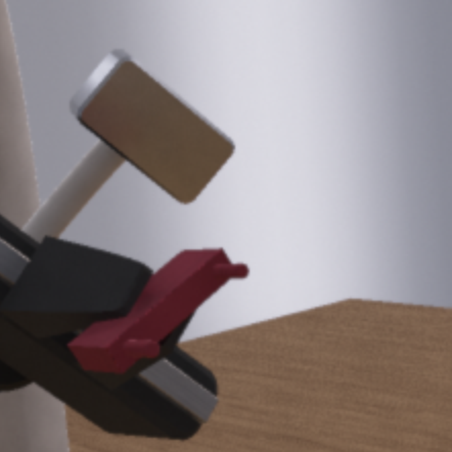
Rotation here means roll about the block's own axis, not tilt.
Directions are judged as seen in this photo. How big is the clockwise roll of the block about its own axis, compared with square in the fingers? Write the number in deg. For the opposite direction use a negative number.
19
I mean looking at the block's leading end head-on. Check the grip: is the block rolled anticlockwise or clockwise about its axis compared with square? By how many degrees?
clockwise, 19°
